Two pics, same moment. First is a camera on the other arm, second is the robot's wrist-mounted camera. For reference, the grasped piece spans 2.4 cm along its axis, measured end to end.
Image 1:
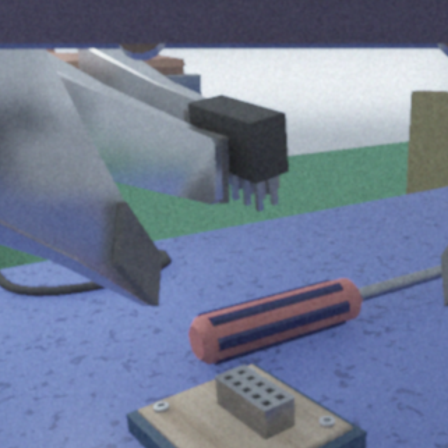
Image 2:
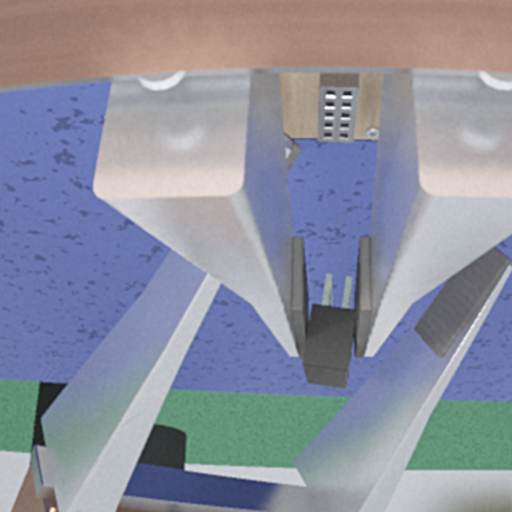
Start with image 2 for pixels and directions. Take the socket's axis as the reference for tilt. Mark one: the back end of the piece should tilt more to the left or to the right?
right
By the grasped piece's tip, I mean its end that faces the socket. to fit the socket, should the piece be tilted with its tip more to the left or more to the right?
left
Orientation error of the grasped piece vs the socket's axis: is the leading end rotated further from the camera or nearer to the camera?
Nearer
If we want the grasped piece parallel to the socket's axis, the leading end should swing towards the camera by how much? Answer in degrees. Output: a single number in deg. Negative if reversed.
-8
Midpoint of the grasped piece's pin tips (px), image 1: (243, 196)
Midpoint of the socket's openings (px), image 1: (253, 386)
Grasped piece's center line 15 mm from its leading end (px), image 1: (238, 143)
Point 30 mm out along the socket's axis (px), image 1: (248, 296)
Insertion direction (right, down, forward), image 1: [0.02, 0.94, 0.35]
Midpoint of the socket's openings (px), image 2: (337, 115)
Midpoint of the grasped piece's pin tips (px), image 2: (339, 288)
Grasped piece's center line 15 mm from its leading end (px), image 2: (331, 342)
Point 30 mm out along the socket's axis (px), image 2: (338, 195)
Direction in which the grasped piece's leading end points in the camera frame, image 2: [0.15, -0.96, 0.25]
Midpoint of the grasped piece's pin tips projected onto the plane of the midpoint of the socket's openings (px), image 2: (337, 115)
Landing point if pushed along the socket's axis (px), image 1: (253, 386)
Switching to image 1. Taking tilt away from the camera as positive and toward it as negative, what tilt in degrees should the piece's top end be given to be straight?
+12°
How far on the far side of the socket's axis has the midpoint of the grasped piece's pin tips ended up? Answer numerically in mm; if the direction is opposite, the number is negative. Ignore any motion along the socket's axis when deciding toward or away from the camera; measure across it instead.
0.0
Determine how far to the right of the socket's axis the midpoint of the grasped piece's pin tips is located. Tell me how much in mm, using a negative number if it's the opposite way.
0.0
